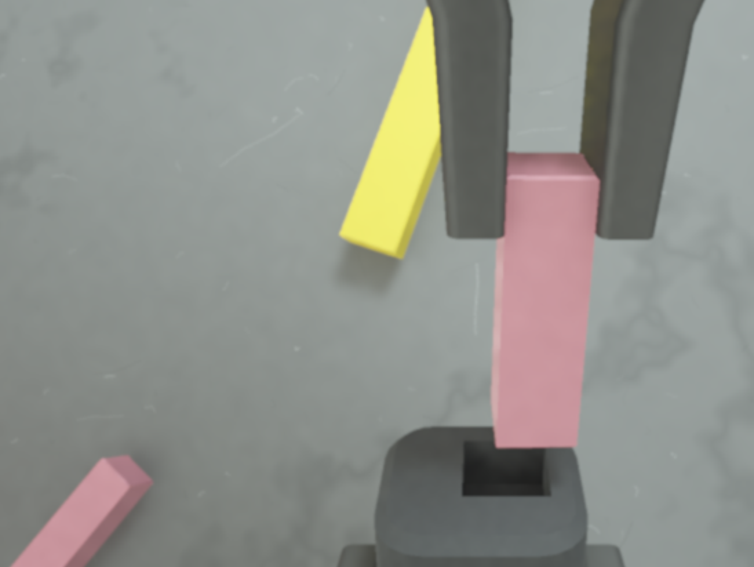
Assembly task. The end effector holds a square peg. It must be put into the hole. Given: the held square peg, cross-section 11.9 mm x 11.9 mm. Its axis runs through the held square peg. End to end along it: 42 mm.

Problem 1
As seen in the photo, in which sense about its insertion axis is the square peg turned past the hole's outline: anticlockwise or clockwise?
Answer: anticlockwise
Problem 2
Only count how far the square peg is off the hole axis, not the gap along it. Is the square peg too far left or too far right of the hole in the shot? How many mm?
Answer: Right, 4.0 mm
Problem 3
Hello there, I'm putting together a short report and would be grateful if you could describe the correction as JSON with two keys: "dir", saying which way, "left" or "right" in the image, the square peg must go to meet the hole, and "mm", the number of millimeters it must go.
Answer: {"dir": "left", "mm": 4.0}
